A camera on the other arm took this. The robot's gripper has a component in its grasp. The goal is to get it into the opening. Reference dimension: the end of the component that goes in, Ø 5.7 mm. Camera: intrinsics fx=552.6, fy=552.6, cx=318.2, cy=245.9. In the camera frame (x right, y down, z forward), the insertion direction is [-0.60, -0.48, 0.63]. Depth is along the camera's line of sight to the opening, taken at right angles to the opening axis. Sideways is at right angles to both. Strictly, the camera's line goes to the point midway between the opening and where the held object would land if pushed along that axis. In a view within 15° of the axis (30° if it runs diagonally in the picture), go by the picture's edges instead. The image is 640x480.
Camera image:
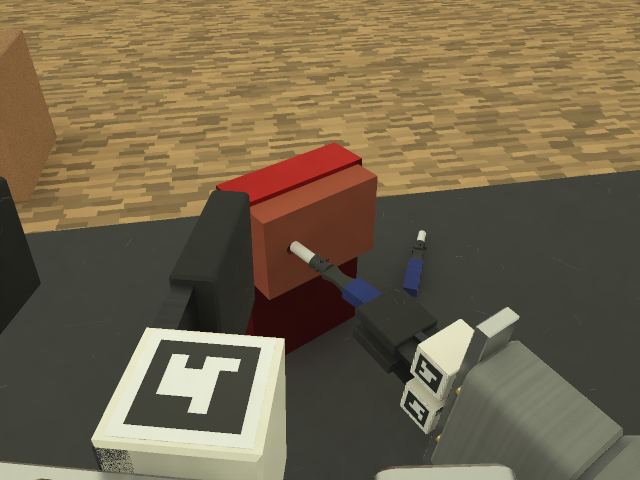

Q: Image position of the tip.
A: [293, 245]

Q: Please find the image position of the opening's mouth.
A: [292, 248]

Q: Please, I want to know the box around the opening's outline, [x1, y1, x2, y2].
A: [287, 242, 297, 254]

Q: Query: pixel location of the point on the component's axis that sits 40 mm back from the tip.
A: [352, 289]

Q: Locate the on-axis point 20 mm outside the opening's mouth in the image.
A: [316, 268]

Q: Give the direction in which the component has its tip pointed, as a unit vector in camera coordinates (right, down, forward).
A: [-0.71, -0.50, 0.49]

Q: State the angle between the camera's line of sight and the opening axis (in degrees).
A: 48.8°

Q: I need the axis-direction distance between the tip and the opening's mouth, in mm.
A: 0.6 mm

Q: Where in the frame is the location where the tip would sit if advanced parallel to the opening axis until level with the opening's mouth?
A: [293, 245]

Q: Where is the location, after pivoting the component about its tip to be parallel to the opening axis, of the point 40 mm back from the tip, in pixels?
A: [344, 288]

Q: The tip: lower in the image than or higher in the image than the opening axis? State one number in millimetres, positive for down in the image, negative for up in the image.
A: -1.4

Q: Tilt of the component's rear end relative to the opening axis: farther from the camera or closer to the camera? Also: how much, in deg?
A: farther, 9.7°
